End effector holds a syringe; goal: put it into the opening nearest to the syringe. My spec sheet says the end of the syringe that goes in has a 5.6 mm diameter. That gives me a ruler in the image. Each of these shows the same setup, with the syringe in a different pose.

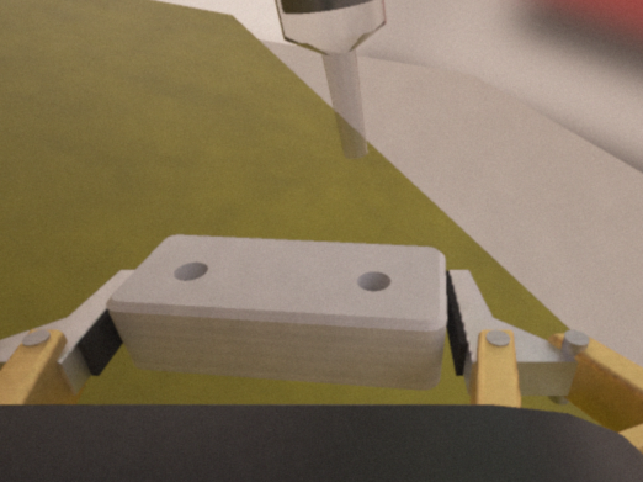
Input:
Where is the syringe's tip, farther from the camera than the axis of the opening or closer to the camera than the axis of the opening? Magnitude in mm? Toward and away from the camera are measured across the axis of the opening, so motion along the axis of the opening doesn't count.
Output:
farther, 1.2 mm
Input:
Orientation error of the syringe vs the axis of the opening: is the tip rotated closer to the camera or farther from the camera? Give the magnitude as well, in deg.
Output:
farther, 3 degrees
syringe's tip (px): (355, 154)
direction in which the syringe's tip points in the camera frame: [0.13, 0.77, 0.63]

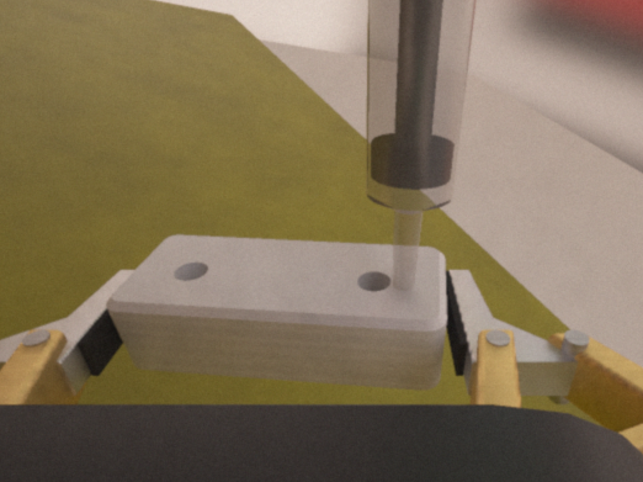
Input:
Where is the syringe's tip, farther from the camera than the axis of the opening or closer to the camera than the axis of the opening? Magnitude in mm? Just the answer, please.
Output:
closer, 3.3 mm
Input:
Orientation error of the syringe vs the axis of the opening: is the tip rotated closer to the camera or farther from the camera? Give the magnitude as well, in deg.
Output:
closer, 4 degrees
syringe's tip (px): (403, 285)
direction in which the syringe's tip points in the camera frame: [-0.02, 0.84, 0.54]

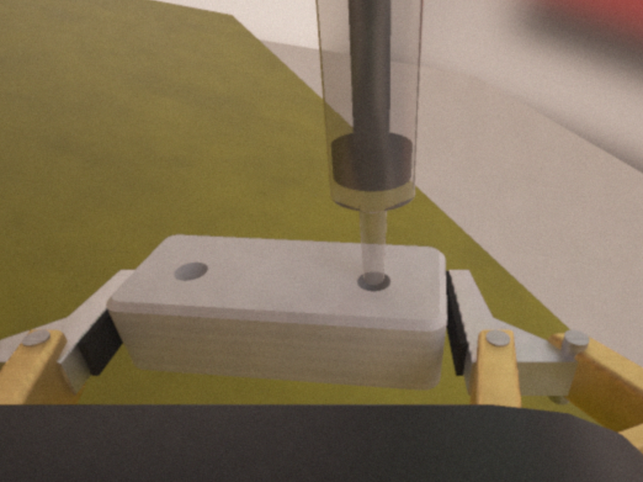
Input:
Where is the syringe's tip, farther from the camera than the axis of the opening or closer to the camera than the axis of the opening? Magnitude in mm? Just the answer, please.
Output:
0.0 mm
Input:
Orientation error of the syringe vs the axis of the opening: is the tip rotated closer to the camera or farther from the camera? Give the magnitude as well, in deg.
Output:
0 degrees
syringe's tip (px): (373, 279)
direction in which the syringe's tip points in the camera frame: [0.01, 0.81, 0.59]

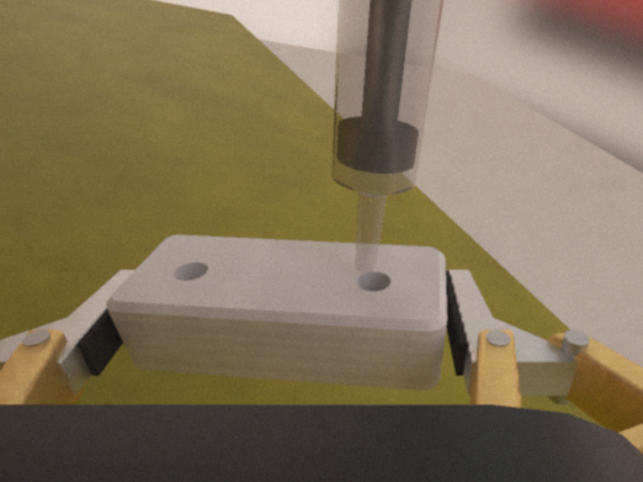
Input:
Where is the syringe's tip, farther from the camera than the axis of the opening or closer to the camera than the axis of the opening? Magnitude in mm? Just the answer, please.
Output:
farther, 1.0 mm
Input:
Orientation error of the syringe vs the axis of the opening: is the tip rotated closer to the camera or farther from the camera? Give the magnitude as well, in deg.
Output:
closer, 2 degrees
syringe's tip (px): (365, 267)
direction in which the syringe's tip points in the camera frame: [-0.10, 0.82, 0.56]

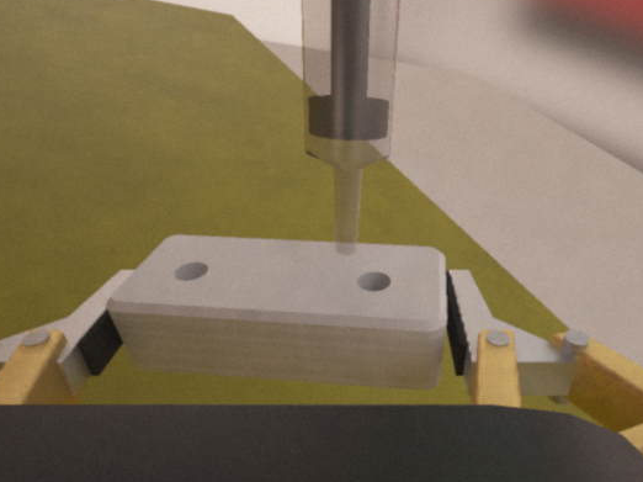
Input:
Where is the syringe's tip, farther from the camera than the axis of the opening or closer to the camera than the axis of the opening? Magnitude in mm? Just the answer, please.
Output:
farther, 1.3 mm
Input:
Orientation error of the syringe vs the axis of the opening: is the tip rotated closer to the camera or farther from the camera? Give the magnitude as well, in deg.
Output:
closer, 8 degrees
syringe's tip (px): (346, 250)
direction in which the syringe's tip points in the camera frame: [-0.05, 0.88, 0.46]
